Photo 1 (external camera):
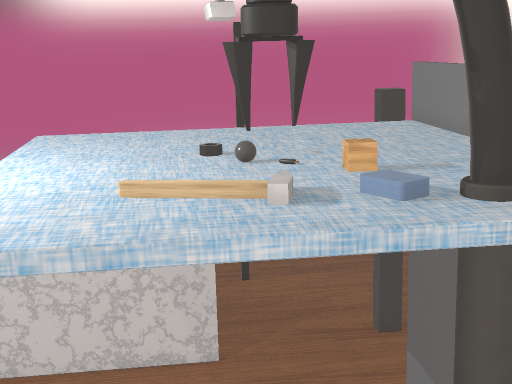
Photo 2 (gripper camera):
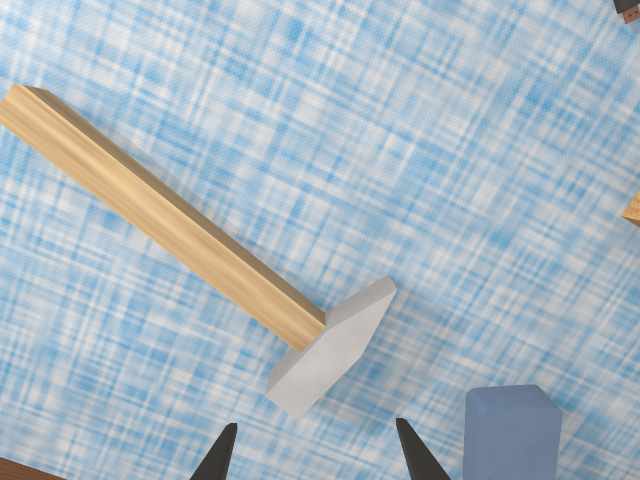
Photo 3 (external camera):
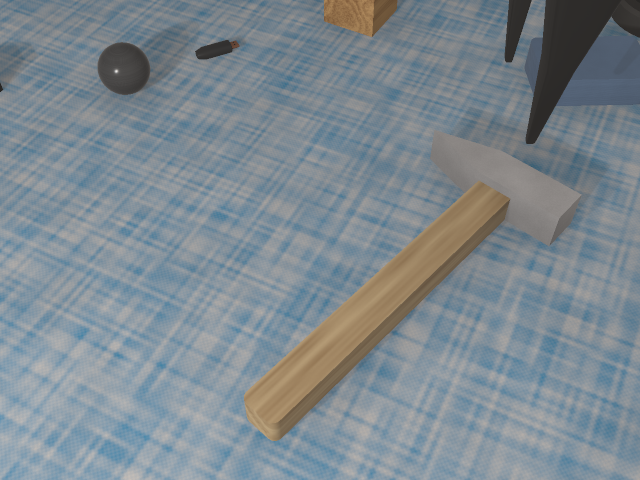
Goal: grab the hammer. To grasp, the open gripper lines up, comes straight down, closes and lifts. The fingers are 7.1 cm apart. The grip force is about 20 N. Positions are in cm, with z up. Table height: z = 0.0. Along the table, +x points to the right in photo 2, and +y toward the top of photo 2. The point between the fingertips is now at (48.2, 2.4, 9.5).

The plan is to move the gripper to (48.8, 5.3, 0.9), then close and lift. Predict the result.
A finger hits the hammer on the way in.

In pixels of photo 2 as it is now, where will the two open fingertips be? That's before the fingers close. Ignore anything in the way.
(268, 293) and (378, 290)

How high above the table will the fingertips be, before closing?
0.9 cm
